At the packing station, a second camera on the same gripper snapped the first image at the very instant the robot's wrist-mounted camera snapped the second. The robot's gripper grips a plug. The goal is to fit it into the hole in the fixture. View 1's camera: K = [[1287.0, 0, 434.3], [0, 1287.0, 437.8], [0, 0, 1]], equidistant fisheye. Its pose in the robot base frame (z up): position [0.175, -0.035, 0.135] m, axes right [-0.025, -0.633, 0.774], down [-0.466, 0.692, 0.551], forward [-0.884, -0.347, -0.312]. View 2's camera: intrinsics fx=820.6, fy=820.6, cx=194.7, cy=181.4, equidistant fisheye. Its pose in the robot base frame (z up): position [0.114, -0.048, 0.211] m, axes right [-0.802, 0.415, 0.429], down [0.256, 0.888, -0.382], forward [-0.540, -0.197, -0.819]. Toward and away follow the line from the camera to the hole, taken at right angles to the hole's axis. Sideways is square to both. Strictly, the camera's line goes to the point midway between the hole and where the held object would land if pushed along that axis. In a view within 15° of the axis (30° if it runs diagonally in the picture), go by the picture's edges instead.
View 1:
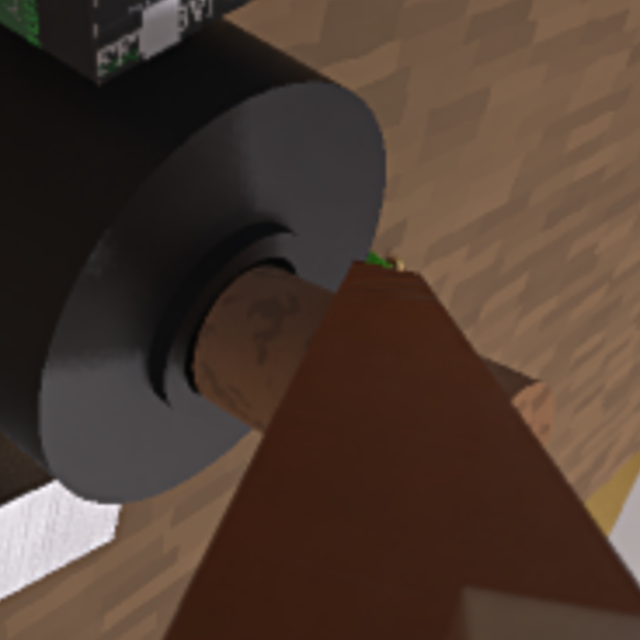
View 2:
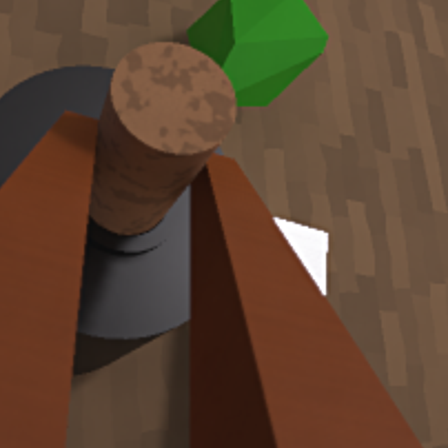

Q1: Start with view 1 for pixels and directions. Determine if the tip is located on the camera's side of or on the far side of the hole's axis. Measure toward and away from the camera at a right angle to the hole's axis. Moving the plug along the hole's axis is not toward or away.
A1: Camera's side
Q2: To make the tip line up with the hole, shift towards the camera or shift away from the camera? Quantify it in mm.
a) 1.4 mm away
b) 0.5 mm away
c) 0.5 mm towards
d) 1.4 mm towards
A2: a
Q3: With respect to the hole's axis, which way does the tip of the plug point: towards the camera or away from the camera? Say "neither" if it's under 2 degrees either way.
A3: Away
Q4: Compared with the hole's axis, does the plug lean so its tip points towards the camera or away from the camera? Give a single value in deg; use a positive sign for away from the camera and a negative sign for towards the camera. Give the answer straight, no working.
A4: 5
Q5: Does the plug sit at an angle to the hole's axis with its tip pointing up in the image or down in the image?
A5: Down
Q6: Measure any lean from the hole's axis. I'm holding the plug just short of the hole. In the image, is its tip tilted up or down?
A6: Down
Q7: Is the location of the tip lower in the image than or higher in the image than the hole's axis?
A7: Lower
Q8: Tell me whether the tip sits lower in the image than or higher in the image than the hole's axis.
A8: Lower
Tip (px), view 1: (244,335)
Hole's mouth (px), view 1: (242,327)
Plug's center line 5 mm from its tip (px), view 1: (272,349)
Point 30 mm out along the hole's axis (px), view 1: (409,447)
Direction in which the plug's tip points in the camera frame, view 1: [-0.82, -0.43, 0.39]
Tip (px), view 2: (124,192)
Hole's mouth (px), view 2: (124,189)
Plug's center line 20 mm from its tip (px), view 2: (145,151)
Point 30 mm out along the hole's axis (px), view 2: (178,132)
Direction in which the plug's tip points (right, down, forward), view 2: [-0.29, 0.42, 0.86]
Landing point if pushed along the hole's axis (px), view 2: (122,195)
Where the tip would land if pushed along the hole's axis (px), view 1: (235,328)
